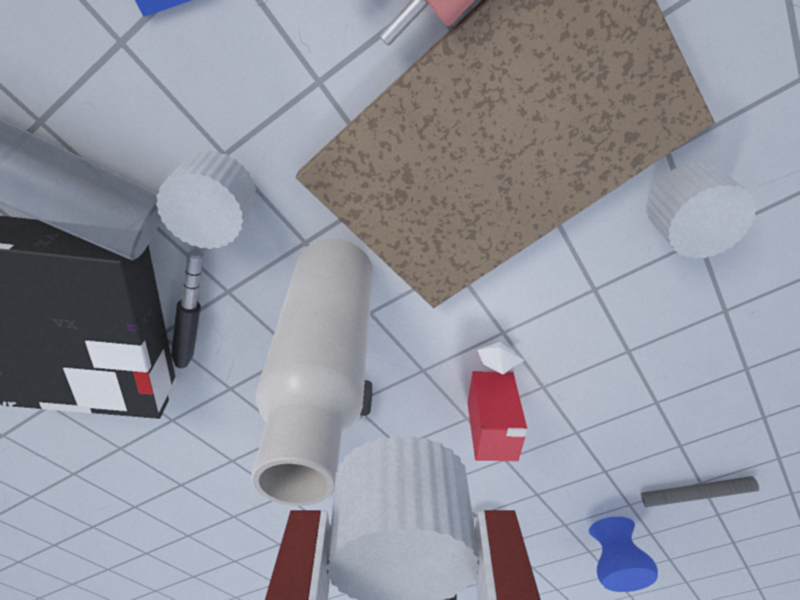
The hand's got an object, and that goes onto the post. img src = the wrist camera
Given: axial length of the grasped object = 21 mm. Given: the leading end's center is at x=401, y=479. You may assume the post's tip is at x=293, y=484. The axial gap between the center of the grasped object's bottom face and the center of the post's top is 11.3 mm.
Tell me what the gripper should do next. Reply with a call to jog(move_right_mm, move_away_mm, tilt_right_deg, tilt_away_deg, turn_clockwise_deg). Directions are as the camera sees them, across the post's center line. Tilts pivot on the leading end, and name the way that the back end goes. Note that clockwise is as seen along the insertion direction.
jog(-26.8, 23.7, -1, 3, 0)
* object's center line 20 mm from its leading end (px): x=403, y=566
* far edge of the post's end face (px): x=293, y=505
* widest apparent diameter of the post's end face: 82 px
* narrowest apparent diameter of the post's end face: 45 px
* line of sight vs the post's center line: 58°
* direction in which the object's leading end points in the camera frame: [-0.02, -0.56, 0.83]
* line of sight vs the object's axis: 55°
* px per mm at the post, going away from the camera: 2.1
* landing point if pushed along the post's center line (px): x=401, y=438
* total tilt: 3°
